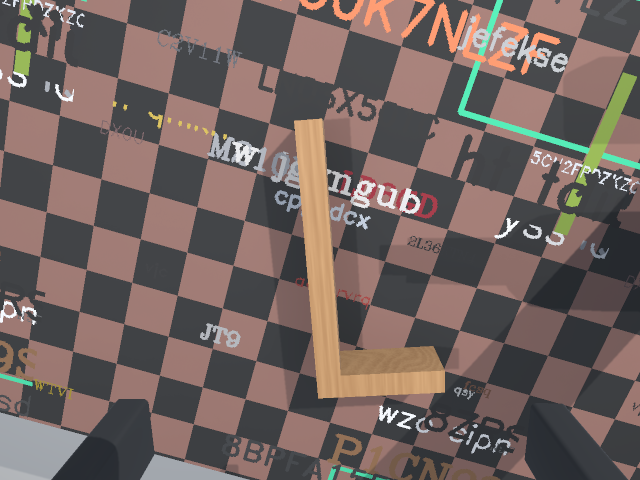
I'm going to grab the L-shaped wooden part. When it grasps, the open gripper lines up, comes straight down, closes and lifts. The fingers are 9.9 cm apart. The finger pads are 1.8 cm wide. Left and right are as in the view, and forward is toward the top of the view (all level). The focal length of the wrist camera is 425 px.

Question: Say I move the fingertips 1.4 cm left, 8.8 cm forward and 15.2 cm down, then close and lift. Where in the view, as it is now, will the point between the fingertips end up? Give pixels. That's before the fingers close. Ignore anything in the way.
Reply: (312, 114)

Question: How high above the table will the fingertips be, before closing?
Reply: 1.5 cm

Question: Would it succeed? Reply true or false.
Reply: true
